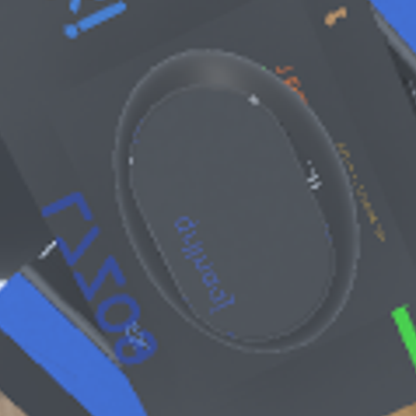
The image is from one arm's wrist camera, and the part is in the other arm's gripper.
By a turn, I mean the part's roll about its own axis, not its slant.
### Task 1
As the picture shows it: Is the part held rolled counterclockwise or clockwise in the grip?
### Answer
clockwise
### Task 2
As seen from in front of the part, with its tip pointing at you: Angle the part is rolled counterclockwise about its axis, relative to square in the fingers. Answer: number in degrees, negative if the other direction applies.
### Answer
-20
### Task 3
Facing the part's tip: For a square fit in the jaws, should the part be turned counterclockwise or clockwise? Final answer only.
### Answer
counterclockwise
